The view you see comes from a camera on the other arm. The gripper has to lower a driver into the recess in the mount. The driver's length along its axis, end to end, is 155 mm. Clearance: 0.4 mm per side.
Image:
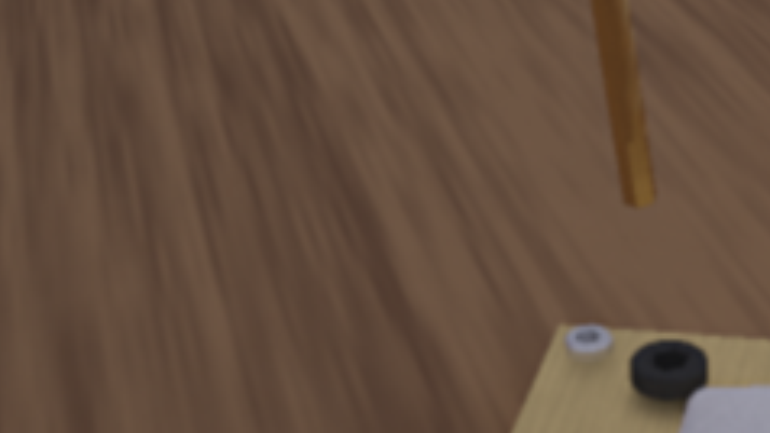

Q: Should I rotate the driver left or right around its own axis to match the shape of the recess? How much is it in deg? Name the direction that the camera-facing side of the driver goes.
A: Unclear from this view: probably between 37° left and 4° right. I'd look again from closer, or from another side.
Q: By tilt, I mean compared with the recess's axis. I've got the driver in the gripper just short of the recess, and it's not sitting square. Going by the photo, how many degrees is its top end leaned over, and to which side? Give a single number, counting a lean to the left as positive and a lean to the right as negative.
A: 5°
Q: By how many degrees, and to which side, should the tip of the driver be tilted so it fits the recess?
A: 5° to the left
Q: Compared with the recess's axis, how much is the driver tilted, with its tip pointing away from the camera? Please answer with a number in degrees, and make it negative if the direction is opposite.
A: 5
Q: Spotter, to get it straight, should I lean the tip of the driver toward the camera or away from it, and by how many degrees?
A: Toward the camera, 5°
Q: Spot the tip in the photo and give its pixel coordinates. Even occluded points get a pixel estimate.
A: [640, 200]
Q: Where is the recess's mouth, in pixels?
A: [668, 358]
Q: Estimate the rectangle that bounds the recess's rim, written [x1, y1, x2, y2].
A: [650, 348, 687, 369]
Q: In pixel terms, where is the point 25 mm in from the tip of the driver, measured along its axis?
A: [613, 26]
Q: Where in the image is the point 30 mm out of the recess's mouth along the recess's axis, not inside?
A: [661, 156]
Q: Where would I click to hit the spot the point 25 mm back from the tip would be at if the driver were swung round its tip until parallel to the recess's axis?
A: [632, 17]
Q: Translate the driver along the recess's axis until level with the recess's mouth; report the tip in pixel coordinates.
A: [647, 355]
